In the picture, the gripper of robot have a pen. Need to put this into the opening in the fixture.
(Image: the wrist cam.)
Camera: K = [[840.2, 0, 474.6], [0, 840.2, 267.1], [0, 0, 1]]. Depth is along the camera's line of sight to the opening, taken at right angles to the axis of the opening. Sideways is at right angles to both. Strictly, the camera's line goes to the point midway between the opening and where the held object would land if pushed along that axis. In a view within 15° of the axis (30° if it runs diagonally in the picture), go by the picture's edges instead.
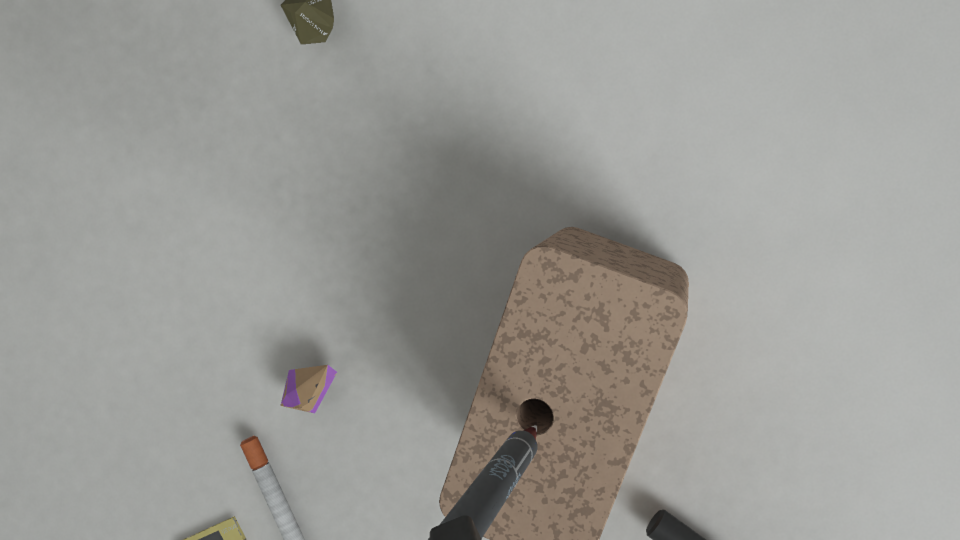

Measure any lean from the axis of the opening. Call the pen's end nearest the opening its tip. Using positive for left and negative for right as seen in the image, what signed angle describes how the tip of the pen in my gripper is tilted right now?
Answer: -2°

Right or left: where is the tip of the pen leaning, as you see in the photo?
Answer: right

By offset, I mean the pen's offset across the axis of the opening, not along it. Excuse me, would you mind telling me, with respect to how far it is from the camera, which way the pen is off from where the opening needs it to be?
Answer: Too far from the camera

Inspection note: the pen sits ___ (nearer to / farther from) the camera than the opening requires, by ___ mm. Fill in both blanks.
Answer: Farther from, 3 mm

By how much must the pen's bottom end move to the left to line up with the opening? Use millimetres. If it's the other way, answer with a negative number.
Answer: +2

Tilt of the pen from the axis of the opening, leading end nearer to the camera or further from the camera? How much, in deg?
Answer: 2° further

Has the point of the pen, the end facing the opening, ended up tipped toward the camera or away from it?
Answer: Away from it

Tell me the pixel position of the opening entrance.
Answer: (534, 416)

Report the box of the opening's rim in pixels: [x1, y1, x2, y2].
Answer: [516, 398, 552, 434]

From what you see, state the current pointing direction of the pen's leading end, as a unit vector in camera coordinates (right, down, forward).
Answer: [0.27, -0.09, 0.96]

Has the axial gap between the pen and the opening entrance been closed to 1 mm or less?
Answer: Yes

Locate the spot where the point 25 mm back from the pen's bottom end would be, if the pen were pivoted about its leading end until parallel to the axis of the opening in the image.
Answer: (518, 456)

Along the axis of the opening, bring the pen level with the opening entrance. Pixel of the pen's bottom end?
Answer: (535, 426)
